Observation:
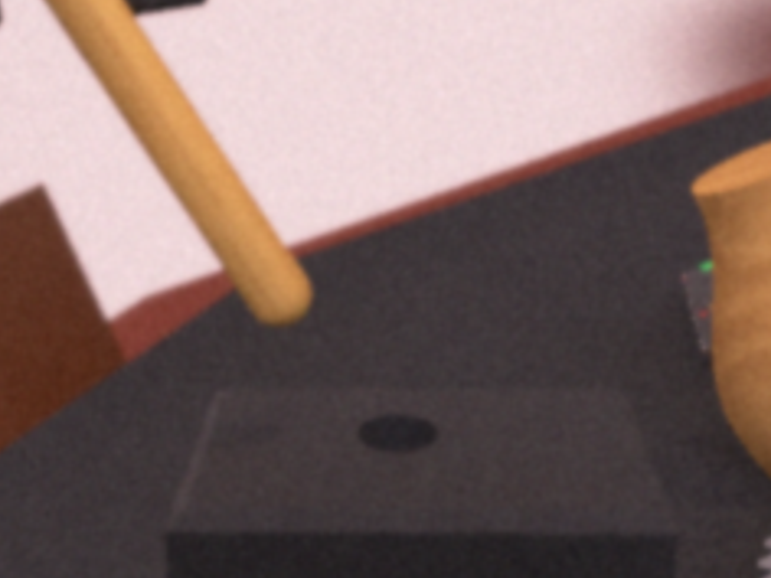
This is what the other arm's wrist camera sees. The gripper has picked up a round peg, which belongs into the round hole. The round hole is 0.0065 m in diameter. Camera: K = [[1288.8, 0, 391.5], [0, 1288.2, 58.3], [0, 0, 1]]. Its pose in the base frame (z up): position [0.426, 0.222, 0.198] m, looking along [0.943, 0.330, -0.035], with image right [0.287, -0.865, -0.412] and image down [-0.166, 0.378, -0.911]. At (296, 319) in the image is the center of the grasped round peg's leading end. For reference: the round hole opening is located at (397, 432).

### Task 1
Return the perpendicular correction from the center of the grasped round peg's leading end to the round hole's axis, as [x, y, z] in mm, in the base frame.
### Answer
[1.9, -7.0, -3.3]

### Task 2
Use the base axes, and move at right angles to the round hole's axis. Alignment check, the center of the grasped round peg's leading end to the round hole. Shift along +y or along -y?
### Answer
-y

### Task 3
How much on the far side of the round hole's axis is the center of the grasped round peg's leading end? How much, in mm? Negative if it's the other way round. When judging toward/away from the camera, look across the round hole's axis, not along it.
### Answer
+0.7

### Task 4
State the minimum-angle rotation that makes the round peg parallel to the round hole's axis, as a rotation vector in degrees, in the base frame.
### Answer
[29, 9, 4]

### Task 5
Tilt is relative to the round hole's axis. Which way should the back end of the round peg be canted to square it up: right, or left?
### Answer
It should be canted right.

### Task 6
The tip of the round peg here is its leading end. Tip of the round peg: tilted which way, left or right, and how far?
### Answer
31° to the right

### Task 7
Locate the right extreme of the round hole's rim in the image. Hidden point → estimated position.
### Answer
(438, 431)

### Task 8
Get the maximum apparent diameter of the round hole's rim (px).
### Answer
81 px

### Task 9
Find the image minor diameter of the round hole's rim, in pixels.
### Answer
37 px

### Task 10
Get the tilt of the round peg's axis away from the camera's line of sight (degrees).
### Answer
73 degrees

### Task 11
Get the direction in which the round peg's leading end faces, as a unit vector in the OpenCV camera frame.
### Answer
[0.52, 0.84, 0.17]

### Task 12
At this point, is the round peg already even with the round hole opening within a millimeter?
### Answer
no

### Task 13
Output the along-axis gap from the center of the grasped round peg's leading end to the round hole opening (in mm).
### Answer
9.4 mm

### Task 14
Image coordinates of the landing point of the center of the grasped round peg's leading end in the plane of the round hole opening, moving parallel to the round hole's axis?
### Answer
(298, 431)

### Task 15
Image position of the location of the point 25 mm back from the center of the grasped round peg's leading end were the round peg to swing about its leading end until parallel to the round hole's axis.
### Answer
(289, 6)
